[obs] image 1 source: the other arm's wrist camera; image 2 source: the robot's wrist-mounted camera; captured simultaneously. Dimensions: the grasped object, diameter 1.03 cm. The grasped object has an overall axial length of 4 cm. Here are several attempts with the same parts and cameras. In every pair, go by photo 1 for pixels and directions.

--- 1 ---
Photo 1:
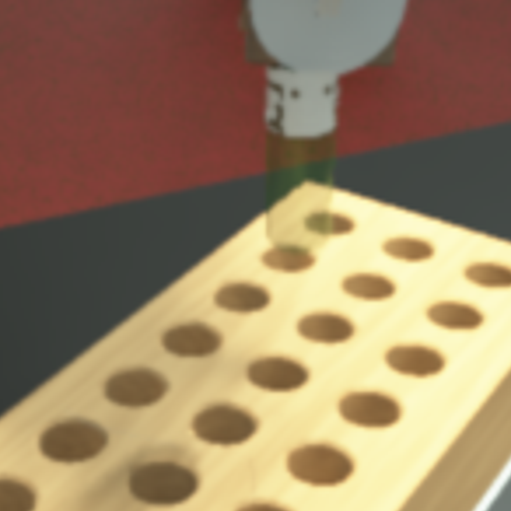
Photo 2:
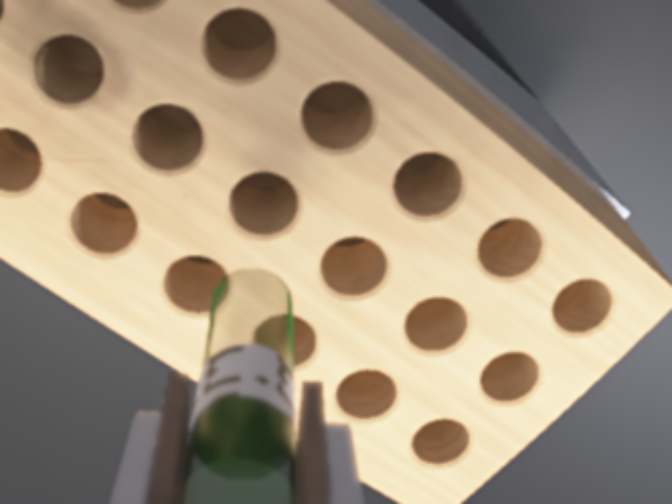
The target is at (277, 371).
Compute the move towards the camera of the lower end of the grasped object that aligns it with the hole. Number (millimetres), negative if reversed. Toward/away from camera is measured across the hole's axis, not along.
-0.7

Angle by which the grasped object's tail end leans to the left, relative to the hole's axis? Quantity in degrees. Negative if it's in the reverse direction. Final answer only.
+3.3

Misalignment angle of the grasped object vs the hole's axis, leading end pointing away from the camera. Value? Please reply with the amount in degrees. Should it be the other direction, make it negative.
+1.0

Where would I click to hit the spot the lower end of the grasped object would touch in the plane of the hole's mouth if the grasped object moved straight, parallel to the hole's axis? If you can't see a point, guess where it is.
(284, 374)

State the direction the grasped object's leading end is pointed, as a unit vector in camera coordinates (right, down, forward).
[0.03, 0.78, 0.63]

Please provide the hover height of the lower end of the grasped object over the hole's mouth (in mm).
26.7

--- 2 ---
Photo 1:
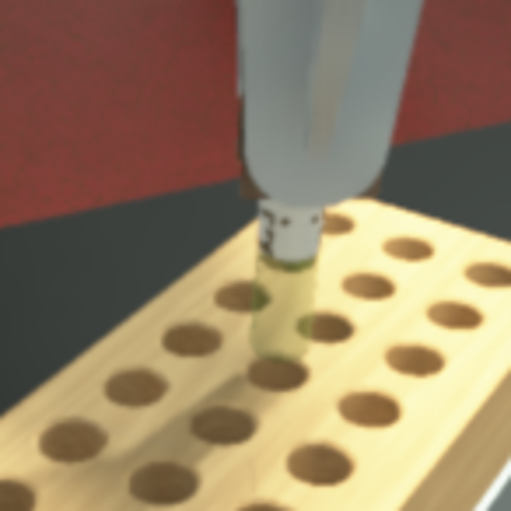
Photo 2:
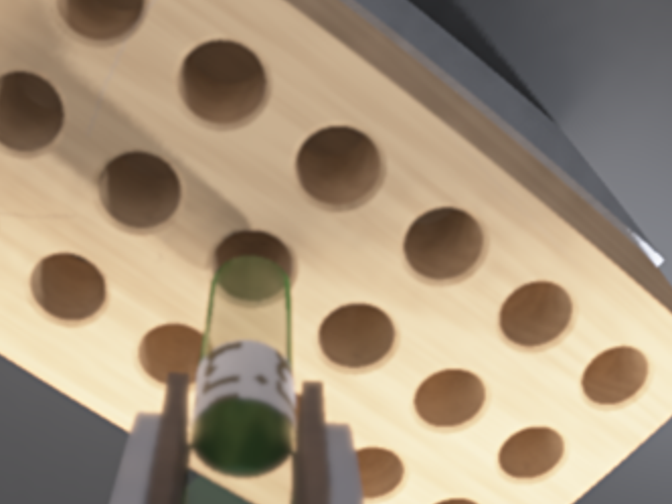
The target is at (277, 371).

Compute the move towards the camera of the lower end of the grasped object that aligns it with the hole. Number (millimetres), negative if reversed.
0.0

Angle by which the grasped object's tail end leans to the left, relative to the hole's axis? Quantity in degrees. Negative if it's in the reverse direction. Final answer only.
0.0

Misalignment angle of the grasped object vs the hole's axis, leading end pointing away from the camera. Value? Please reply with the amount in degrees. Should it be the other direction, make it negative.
0.0

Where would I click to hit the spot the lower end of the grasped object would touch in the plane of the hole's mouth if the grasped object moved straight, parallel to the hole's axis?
(277, 371)

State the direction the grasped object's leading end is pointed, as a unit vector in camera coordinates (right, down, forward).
[-0.03, 0.78, 0.62]

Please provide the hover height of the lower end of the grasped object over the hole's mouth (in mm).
5.2

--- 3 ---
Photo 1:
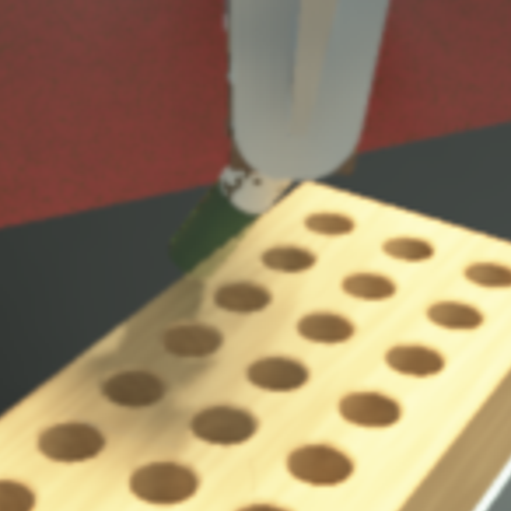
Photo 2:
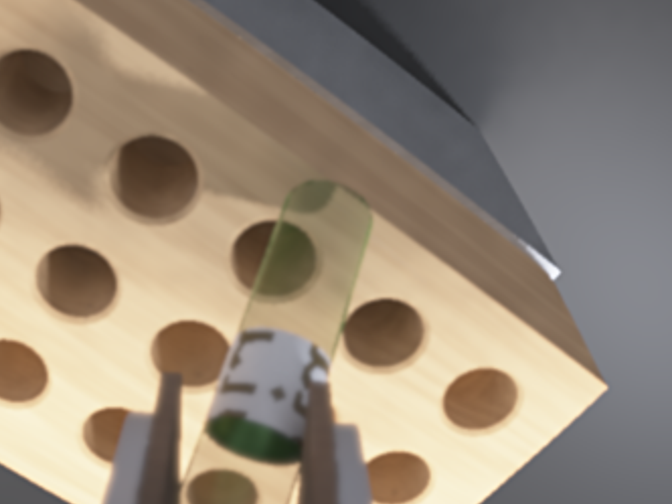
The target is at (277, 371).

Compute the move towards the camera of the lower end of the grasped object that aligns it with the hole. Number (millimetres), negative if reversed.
+29.6

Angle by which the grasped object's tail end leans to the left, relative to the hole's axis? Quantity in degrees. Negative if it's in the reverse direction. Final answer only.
-28.4

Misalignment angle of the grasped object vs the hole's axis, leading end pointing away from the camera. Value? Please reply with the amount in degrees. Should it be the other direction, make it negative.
+13.9

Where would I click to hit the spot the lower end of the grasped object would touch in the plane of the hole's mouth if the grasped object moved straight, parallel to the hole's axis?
(190, 278)

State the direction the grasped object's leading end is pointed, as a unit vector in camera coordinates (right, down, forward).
[-0.48, 0.51, 0.71]

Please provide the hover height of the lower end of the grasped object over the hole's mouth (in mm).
4.3

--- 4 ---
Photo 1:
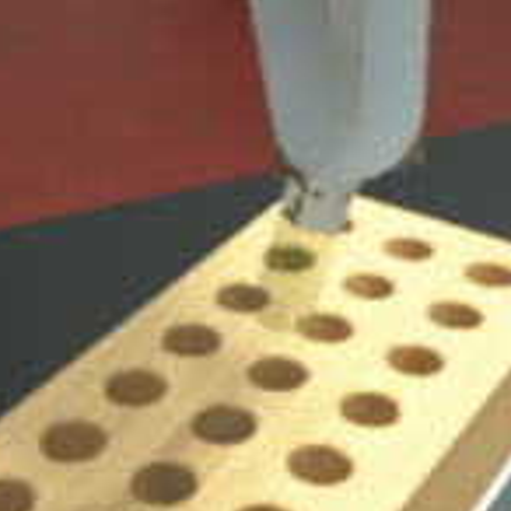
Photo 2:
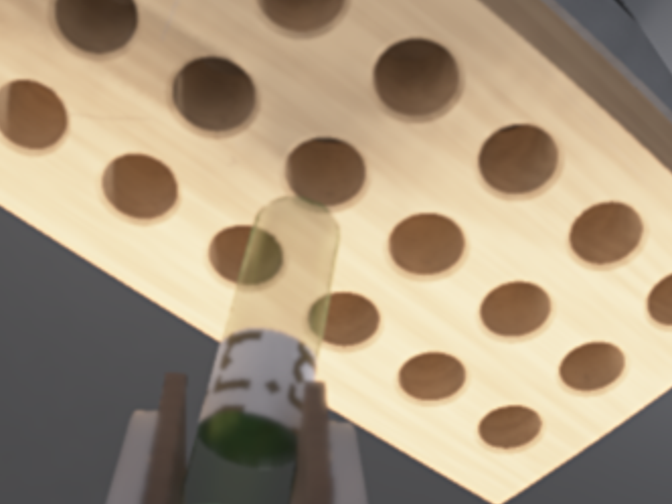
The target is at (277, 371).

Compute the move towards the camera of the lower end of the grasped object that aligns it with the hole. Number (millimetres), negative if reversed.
-2.8

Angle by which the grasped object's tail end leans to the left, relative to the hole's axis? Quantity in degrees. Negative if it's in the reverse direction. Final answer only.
-10.8

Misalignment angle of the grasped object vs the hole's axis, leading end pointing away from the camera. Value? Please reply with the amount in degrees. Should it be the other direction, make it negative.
+3.2

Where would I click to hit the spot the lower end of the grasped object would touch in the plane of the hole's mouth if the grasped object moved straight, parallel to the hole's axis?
(273, 380)

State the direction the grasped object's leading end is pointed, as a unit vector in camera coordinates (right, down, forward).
[-0.21, 0.72, 0.67]

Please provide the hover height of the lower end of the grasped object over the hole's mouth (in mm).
13.0
